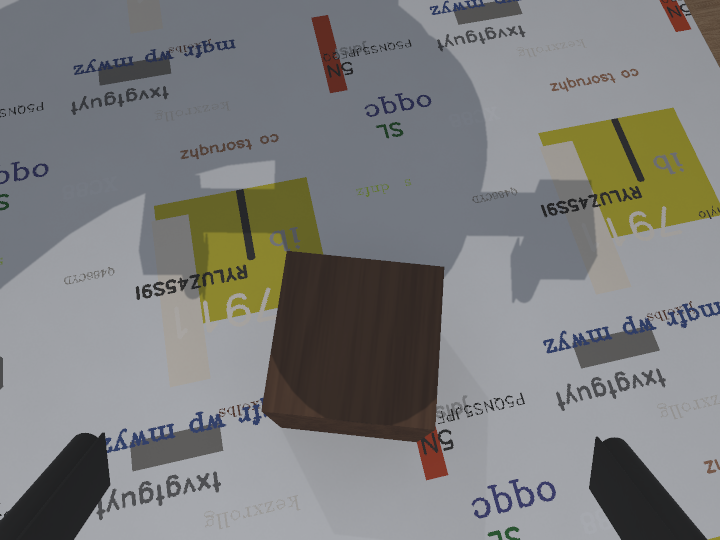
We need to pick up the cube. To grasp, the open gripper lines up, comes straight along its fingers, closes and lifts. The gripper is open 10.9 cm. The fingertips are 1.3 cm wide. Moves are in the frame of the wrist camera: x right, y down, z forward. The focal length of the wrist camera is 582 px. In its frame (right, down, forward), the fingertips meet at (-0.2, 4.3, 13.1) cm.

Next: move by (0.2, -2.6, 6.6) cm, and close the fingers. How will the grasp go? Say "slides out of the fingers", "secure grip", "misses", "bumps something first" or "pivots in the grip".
secure grip

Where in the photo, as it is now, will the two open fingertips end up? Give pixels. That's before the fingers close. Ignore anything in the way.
(199, 317) and (520, 321)

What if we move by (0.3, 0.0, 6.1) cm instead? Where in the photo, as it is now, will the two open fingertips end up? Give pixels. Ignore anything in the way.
(196, 399) and (527, 402)

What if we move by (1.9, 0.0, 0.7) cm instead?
(203, 449) and (661, 452)
